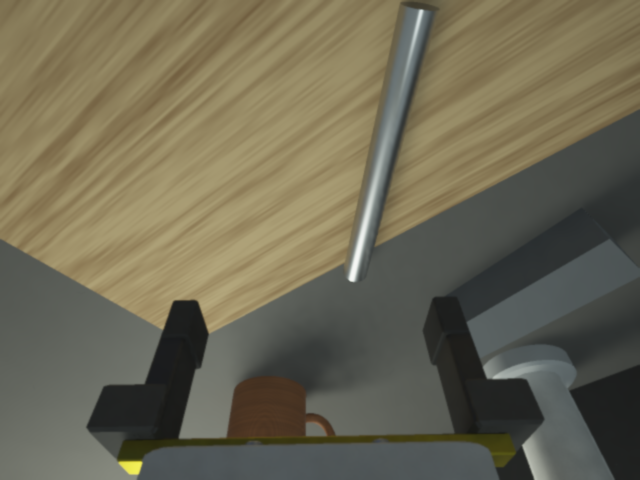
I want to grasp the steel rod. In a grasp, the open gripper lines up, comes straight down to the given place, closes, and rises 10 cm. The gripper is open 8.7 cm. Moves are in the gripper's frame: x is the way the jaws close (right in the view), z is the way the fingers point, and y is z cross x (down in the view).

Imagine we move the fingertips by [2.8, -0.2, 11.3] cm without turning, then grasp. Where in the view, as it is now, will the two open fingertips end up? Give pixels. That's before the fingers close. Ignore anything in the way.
[289, 163] and [432, 161]

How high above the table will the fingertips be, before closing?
0.7 cm

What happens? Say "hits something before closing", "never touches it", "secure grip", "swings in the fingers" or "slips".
secure grip

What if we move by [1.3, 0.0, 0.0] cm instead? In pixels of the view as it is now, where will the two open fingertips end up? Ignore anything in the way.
[238, 317] and [460, 314]

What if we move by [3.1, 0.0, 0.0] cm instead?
[283, 316] and [504, 313]

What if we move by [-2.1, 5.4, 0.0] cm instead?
[183, 386] and [363, 383]

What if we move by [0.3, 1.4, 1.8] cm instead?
[225, 303] and [418, 301]

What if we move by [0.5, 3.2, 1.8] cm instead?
[236, 327] and [416, 324]

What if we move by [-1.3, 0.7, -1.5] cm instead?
[163, 361] and [396, 357]

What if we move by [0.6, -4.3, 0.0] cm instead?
[196, 233] and [471, 230]

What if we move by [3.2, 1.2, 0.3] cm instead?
[289, 327] and [496, 324]
